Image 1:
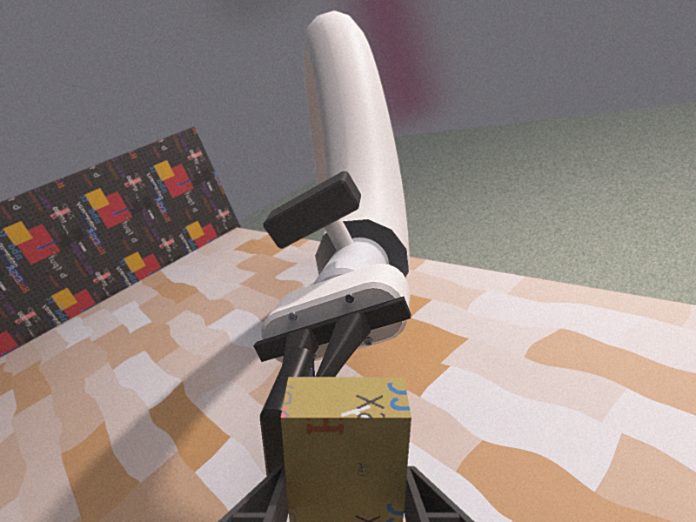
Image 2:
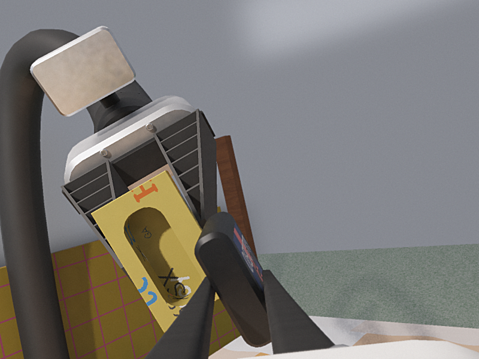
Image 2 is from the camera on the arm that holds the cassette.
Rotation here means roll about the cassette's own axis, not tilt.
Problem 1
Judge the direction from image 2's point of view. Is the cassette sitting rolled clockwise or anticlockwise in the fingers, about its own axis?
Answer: anticlockwise
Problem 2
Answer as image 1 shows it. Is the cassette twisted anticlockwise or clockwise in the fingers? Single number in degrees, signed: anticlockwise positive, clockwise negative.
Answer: -23
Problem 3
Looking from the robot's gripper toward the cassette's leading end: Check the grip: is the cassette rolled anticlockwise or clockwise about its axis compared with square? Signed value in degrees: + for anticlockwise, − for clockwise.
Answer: +23
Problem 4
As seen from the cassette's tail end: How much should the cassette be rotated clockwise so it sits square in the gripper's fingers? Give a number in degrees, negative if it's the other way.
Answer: +23
